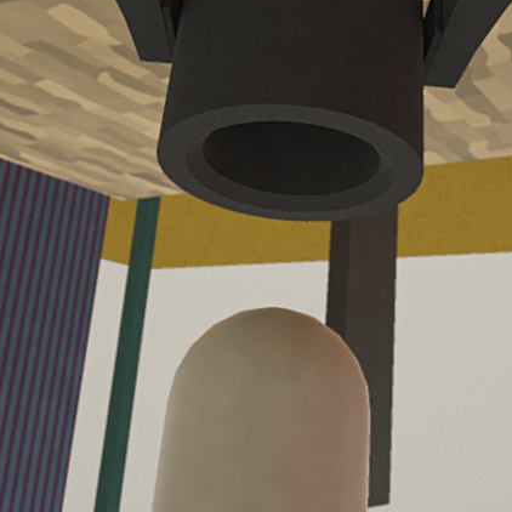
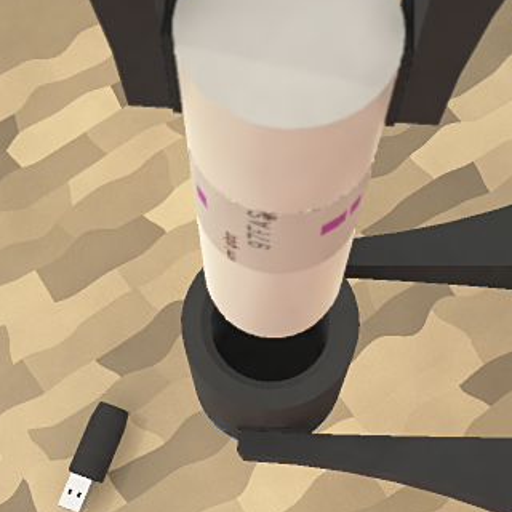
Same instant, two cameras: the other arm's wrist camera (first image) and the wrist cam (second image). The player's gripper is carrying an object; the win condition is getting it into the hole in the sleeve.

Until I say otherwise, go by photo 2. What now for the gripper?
It's lined up and straight, so guide it straight in.
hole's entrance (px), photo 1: [289, 172]
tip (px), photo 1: [277, 312]
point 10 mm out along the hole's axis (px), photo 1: [284, 238]
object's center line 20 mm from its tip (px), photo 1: [263, 478]
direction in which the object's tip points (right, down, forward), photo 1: [0.07, -0.89, 0.44]
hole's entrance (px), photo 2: [270, 320]
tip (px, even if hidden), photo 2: [272, 290]
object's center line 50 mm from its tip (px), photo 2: [279, 179]
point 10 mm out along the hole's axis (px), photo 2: [271, 306]
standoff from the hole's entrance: 20.2 mm
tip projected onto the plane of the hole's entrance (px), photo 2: [271, 320]
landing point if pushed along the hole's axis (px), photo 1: [289, 172]
